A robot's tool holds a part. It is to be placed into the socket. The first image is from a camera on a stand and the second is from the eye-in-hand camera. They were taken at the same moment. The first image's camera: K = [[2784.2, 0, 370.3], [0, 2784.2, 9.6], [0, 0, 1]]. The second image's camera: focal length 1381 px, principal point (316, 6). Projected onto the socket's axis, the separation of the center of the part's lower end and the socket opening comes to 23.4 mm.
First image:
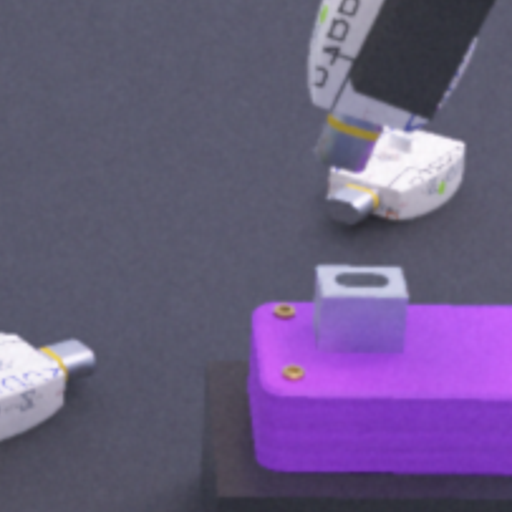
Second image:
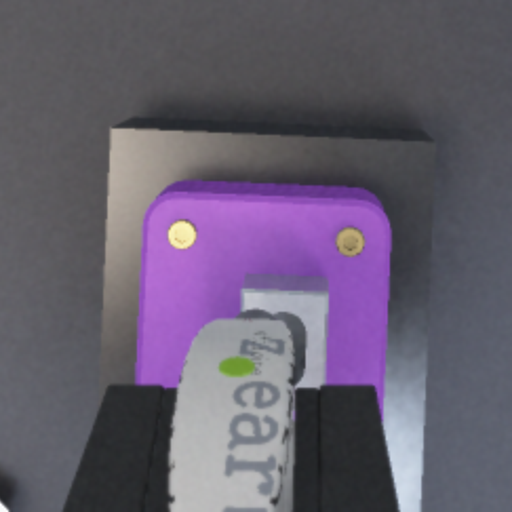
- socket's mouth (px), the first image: (362, 280)
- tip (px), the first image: (338, 163)
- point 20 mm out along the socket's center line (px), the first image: (370, 175)
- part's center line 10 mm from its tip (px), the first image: (360, 112)
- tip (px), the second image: (255, 345)
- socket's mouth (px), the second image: (282, 350)
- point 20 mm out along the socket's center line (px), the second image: (279, 392)
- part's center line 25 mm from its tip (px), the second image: (238, 488)
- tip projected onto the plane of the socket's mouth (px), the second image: (263, 302)
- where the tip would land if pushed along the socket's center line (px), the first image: (329, 286)
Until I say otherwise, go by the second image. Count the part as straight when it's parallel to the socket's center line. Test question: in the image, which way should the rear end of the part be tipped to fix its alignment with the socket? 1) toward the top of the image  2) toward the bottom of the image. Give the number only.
1
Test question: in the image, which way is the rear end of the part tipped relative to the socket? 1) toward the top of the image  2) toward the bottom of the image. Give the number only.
2
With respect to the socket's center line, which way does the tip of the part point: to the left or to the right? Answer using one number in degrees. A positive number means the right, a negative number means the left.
1
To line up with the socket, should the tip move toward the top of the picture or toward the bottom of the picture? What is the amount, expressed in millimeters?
down, 6.0 mm
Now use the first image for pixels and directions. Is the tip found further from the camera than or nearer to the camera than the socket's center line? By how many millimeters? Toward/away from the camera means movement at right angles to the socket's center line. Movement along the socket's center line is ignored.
nearer, 3.4 mm
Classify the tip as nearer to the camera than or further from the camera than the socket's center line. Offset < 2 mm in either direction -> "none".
nearer
